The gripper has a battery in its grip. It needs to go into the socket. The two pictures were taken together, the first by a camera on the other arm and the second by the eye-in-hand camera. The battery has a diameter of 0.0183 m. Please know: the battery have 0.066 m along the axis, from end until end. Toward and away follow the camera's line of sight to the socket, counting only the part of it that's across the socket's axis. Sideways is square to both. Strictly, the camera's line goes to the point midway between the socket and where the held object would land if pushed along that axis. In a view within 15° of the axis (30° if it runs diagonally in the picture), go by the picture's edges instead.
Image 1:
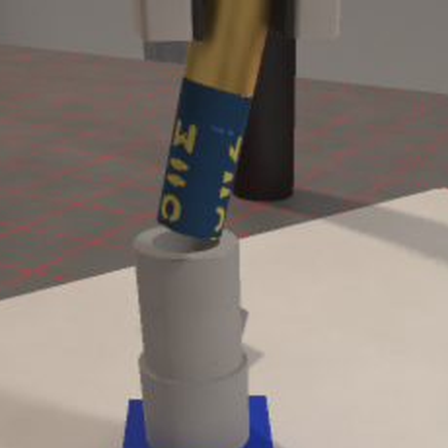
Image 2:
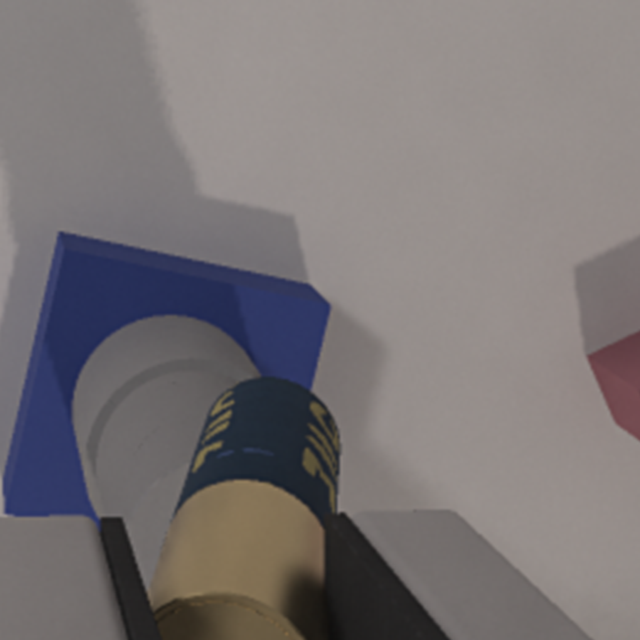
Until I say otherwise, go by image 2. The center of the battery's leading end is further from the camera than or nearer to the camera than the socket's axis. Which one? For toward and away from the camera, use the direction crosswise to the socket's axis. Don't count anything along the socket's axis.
nearer
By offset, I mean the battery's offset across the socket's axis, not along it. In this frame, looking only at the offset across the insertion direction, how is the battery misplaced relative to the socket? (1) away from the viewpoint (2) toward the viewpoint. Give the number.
2
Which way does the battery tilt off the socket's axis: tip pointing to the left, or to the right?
right
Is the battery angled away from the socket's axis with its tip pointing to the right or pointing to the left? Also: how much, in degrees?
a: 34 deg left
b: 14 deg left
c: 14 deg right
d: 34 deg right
c
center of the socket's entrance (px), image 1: (186, 240)
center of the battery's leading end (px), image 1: (189, 228)
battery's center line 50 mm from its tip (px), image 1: (228, 32)
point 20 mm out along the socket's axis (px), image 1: (182, 174)
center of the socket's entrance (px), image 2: (233, 561)
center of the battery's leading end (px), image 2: (270, 442)
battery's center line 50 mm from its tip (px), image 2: (237, 614)
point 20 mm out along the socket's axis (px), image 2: (260, 624)
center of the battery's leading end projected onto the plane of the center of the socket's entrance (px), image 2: (255, 417)
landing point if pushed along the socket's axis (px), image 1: (191, 265)
